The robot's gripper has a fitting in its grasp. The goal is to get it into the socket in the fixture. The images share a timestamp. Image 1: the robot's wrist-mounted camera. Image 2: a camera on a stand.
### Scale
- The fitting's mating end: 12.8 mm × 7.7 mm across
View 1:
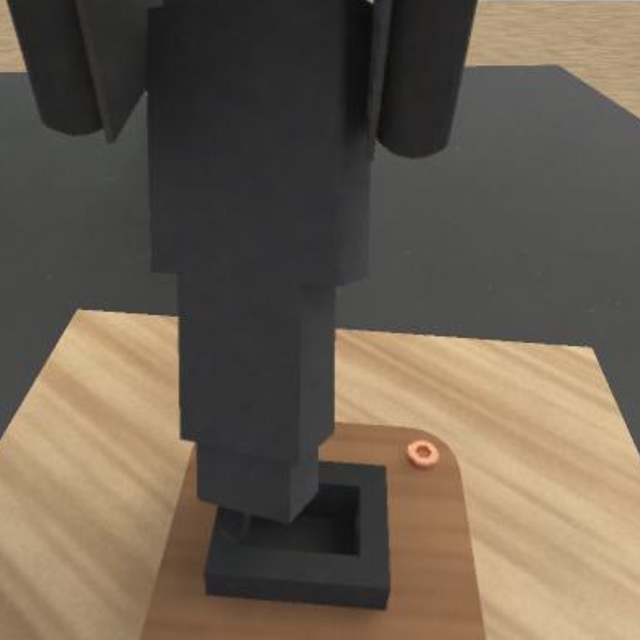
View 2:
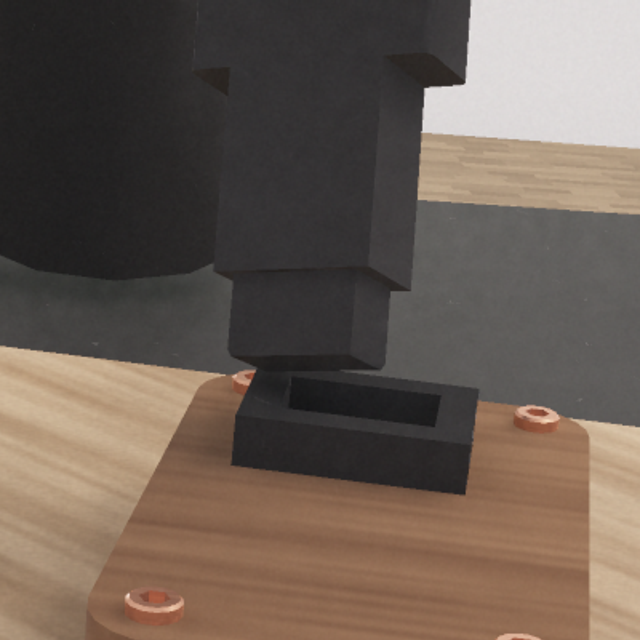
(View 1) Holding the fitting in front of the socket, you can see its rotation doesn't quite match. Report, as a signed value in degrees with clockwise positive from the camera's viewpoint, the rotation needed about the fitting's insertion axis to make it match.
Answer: -22 degrees
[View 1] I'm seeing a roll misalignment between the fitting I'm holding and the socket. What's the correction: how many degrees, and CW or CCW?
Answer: 22° CCW
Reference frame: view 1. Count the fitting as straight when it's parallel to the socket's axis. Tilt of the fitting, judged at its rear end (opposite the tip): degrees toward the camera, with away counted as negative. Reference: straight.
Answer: -29°
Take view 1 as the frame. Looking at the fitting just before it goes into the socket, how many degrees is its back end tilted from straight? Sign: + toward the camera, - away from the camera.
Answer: -29°
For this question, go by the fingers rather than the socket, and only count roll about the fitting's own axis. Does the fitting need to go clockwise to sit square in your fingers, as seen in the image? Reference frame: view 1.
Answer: No
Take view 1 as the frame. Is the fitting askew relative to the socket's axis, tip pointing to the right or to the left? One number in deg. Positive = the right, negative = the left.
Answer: 1
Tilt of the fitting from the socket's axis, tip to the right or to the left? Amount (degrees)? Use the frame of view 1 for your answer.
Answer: Right, 1°
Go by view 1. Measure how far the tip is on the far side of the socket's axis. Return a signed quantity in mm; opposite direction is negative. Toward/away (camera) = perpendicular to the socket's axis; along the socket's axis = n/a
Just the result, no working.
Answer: 0
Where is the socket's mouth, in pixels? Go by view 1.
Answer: (302, 514)
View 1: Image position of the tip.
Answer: (258, 498)
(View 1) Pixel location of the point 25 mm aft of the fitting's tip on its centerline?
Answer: (257, 299)
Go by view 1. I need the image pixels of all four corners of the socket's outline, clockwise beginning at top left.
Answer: (250, 477), (360, 486), (360, 556), (239, 546)
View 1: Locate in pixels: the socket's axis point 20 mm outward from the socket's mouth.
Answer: (308, 408)
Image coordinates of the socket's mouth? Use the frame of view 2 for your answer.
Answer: (361, 401)
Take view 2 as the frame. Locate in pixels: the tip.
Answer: (306, 363)
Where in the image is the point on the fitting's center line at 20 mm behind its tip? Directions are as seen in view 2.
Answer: (321, 158)
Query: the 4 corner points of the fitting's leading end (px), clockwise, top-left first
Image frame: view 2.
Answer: (230, 356), (348, 354), (380, 370), (266, 371)
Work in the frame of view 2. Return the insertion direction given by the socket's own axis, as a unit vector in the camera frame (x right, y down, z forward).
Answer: [-0.11, 0.93, 0.34]
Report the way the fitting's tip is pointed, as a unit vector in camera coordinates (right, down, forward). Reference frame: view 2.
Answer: [-0.07, 0.99, -0.15]
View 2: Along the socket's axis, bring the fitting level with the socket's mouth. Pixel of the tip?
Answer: (303, 394)
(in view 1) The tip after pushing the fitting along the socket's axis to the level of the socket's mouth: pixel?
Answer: (258, 512)
